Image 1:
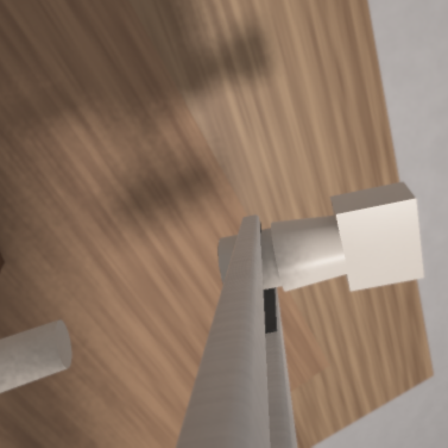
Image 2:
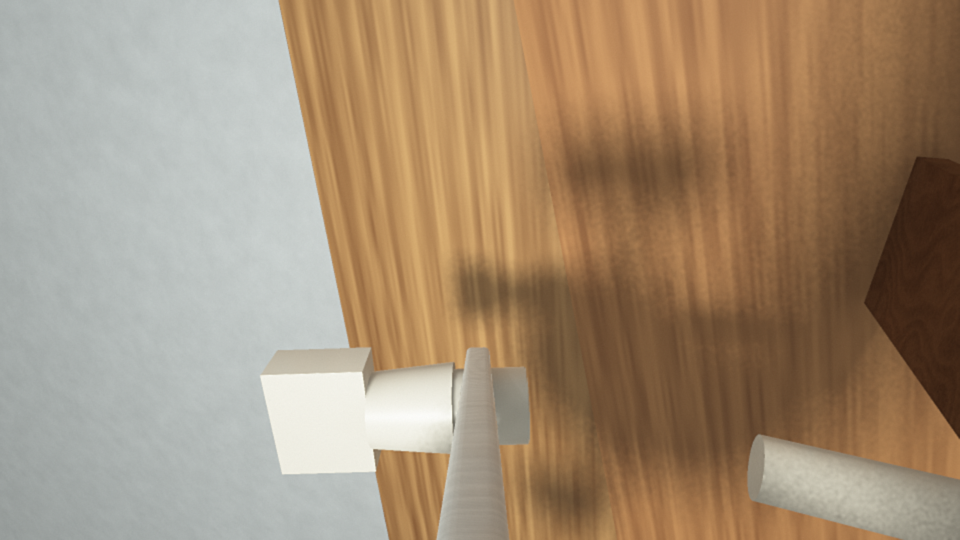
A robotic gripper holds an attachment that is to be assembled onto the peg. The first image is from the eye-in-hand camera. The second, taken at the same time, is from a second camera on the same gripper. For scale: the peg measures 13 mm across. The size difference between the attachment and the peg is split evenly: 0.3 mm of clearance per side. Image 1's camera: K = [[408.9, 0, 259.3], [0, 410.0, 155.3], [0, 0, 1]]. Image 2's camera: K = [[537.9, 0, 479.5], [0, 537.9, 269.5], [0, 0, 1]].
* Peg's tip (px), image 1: (63, 343)
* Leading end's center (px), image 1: (225, 266)
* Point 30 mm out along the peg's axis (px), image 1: (170, 306)
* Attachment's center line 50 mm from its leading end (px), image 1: (381, 235)
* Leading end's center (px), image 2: (526, 404)
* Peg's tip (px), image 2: (755, 466)
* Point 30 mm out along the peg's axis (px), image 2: (605, 430)
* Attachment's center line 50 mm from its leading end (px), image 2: (320, 411)
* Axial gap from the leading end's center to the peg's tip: 49 mm
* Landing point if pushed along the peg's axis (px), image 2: (748, 457)
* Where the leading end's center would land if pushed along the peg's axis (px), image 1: (63, 320)
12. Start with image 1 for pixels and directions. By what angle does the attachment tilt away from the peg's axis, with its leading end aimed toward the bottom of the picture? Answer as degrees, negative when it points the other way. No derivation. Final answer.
-8
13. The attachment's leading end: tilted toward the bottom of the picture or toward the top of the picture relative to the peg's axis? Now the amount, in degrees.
Up, 8°
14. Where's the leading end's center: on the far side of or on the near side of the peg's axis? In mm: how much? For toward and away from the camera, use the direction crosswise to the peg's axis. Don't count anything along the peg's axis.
Far side, 3 mm
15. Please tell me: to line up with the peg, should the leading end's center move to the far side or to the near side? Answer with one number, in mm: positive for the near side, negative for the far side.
3
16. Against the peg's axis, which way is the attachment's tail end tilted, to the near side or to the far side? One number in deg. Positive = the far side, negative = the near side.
-18
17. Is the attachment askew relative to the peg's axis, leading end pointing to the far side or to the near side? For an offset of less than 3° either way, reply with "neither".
Far side
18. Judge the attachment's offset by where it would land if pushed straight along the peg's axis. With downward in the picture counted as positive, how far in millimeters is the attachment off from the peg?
-6 mm
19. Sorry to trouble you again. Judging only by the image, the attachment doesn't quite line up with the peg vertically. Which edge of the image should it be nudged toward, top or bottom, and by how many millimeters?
Bottom, 6 mm
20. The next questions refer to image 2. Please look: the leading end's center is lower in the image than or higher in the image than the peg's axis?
Higher
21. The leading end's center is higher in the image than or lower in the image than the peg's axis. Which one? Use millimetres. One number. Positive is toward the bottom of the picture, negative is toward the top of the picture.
-2
